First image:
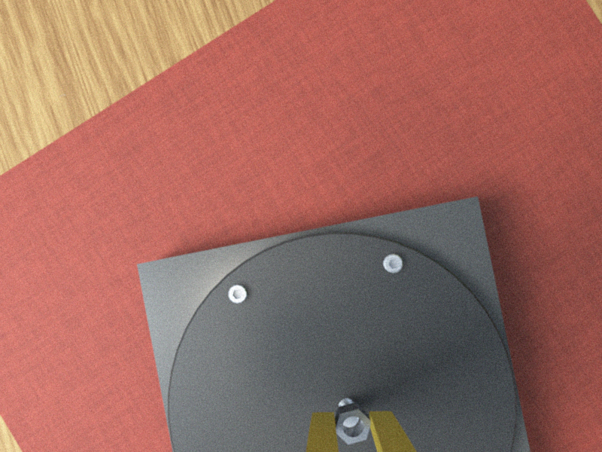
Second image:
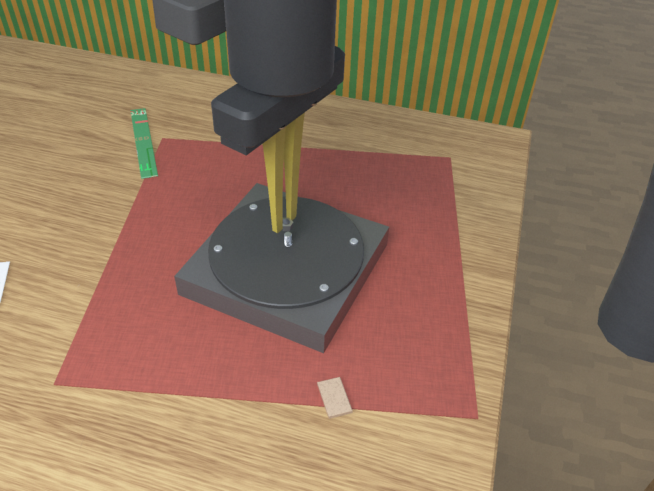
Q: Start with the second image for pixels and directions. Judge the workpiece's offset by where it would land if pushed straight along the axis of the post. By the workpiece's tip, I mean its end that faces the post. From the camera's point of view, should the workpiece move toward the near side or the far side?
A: Toward the near side.
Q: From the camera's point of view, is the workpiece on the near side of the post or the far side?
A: The far side.
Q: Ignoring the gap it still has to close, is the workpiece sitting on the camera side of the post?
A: No
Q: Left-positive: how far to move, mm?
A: -1.8 mm
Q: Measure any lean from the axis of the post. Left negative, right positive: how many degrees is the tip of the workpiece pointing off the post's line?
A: -7°
